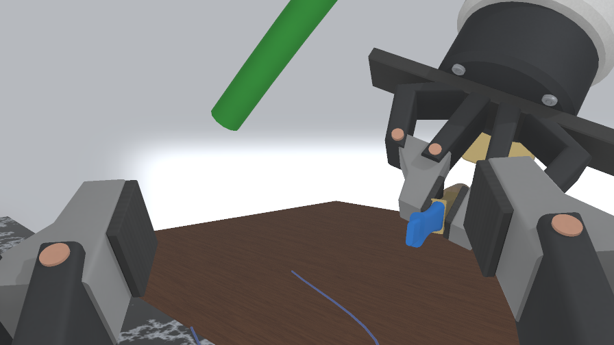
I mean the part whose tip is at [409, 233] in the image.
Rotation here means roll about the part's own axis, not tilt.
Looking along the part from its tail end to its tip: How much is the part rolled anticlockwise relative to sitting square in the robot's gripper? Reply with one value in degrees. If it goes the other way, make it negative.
-16
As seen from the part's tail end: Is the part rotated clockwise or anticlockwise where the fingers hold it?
Clockwise
